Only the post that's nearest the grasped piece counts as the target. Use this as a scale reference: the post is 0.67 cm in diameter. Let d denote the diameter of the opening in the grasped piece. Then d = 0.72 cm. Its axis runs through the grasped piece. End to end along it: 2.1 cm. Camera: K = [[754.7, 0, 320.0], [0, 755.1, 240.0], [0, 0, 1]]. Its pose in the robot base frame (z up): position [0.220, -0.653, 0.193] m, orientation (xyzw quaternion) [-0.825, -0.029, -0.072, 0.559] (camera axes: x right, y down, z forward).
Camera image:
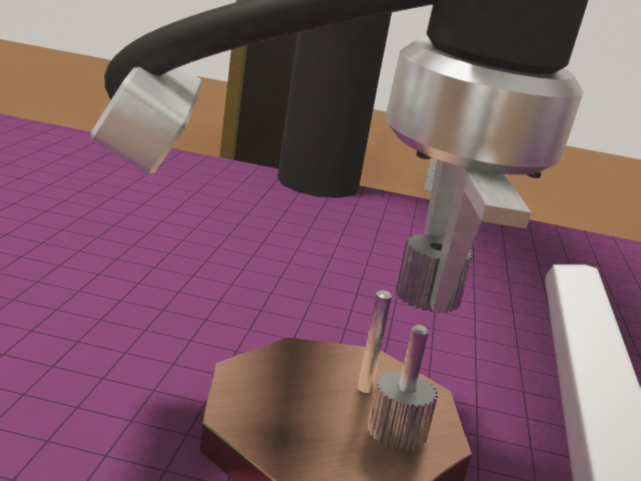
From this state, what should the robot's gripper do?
It's lined up and straight, so guide it straight on.
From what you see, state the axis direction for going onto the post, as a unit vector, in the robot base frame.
[0.00, 0.00, -1.00]
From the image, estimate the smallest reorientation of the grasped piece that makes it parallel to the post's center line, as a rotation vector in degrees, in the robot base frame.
[0, 0, 0]
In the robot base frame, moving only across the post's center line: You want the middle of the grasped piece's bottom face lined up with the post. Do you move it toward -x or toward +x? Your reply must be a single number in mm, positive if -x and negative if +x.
0.0
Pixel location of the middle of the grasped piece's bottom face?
(427, 297)
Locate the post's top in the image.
(420, 327)
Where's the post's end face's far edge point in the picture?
(421, 325)
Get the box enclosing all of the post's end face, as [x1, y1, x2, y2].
[414, 324, 426, 330]
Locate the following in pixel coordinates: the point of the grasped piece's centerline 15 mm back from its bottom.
(436, 261)
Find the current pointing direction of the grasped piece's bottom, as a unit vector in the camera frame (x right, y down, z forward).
[-0.15, 0.92, 0.37]
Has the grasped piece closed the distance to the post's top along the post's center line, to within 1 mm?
No
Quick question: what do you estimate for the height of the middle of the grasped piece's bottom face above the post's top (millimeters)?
13.2 mm
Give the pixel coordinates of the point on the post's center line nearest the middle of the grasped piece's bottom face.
(427, 297)
